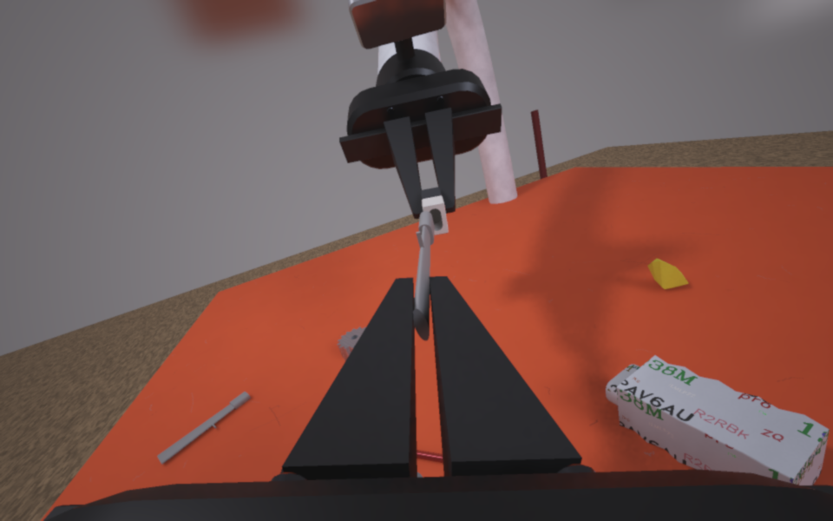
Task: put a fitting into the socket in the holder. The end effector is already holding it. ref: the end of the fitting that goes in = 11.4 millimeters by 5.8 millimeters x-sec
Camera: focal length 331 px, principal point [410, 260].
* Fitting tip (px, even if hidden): [427, 221]
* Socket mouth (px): [435, 219]
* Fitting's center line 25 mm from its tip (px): [425, 248]
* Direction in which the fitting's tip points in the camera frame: [0.07, -0.56, 0.83]
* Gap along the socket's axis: 0.9 mm
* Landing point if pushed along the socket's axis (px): [427, 220]

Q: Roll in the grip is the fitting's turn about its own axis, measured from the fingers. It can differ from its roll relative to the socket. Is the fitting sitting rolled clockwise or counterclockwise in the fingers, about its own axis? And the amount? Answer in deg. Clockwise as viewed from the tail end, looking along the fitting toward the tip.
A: 11 deg counterclockwise

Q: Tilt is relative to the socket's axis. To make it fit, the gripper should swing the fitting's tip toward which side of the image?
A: Left

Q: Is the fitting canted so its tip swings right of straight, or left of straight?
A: Right

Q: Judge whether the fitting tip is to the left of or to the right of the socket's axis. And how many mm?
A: 4.3 mm left

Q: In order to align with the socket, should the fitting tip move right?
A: Yes

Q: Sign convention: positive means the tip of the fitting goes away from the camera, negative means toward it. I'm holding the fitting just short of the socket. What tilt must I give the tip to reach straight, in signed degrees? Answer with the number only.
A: 7
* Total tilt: 9 deg
